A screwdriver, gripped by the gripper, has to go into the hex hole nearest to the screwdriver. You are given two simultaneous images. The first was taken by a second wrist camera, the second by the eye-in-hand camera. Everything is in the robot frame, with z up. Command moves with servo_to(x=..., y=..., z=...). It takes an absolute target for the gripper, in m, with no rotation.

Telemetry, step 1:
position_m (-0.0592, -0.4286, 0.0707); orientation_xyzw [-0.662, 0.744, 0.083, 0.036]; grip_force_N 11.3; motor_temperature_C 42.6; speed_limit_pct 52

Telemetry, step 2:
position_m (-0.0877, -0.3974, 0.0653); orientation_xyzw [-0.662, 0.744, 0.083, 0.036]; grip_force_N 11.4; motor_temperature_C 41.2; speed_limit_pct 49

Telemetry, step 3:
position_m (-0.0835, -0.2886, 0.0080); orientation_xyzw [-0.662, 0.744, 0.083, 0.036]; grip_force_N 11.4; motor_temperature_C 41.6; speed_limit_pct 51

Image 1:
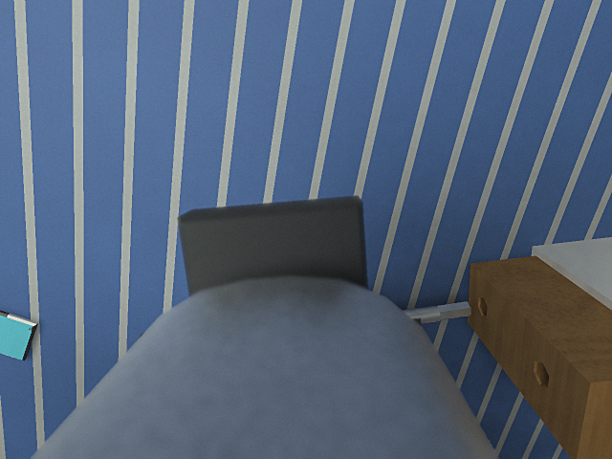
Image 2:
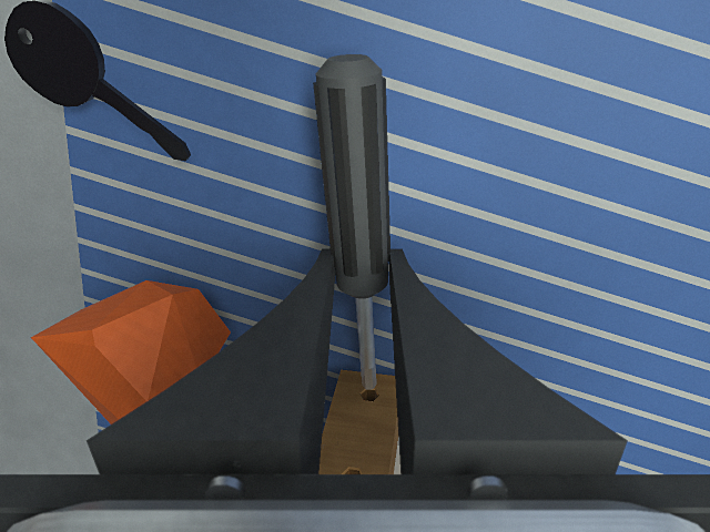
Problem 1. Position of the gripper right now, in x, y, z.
(-0.0835, -0.2886, 0.0080)
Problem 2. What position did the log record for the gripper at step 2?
(-0.0877, -0.3974, 0.0653)
